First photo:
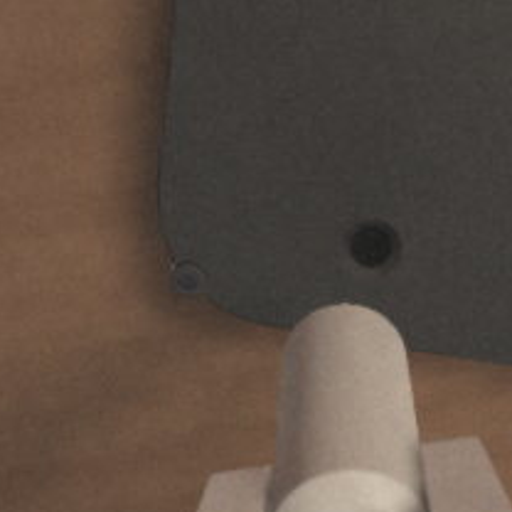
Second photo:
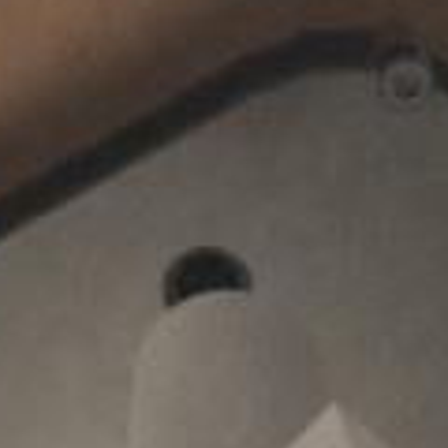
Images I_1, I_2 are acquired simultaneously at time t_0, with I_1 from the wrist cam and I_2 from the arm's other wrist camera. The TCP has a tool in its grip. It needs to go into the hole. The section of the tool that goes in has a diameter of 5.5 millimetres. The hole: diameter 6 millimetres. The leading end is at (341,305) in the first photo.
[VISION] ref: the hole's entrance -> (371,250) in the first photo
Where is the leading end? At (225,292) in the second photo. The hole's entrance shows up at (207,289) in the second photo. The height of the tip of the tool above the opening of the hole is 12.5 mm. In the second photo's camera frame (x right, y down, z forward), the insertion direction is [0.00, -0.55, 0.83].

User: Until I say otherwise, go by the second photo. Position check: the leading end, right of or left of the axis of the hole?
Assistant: Right
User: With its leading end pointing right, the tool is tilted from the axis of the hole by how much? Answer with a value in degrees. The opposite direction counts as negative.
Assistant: 0
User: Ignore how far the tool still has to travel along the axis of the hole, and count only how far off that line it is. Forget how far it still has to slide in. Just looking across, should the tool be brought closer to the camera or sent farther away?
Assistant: farther away
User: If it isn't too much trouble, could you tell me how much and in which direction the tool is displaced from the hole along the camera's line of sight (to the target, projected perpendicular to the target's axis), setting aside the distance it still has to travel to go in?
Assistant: 5 mm toward the camera
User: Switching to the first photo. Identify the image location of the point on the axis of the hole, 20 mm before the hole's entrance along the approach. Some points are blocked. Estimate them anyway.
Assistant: (377,307)
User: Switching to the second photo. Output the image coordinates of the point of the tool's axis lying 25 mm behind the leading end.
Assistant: (230,428)
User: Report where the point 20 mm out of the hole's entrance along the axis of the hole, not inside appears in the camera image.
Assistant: (209,383)
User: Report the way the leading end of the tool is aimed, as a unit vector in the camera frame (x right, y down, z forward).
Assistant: [0.00, -0.55, 0.83]
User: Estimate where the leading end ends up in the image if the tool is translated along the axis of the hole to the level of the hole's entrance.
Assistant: (223,239)
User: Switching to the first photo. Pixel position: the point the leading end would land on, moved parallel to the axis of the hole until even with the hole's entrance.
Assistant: (340,270)
